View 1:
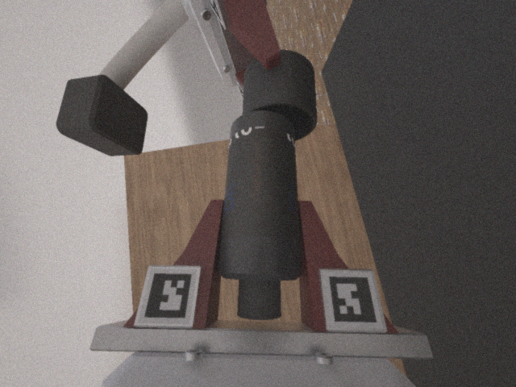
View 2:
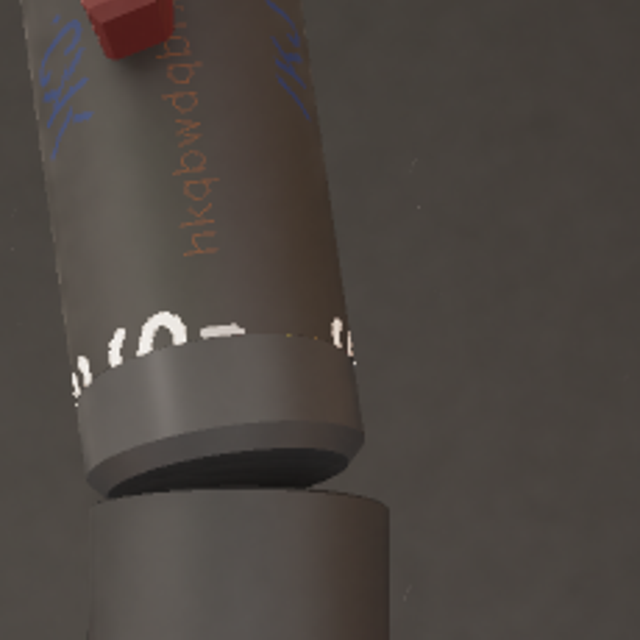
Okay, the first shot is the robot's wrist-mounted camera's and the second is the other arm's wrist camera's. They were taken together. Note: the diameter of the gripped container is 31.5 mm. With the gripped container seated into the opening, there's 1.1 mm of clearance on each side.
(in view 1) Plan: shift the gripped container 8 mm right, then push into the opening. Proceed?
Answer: Not yet. Tilt the gripped container's rear end 8° farther from the camera, pivoting on its leading end. Then make that move, and slide it straight in.
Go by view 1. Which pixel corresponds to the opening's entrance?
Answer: (278,127)
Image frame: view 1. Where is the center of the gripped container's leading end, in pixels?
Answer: (262,130)
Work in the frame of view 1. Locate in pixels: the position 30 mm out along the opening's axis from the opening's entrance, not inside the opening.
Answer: (279,184)
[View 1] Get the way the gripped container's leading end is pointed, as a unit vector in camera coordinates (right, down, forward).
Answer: [0.02, -0.93, 0.35]
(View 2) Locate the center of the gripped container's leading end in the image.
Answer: (228,483)
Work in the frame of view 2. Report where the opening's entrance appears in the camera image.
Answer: (238,512)
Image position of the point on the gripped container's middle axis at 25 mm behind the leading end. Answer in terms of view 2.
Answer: (197,269)
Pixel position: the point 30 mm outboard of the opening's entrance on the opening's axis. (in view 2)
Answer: (239,275)
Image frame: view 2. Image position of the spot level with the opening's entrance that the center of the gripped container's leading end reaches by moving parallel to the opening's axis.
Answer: (228,502)
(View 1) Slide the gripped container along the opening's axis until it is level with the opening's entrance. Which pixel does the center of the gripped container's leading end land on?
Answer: (262,126)
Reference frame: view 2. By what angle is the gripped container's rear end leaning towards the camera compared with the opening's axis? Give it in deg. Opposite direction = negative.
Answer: -1
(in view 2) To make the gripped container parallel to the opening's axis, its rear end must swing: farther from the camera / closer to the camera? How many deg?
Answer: 1° closer
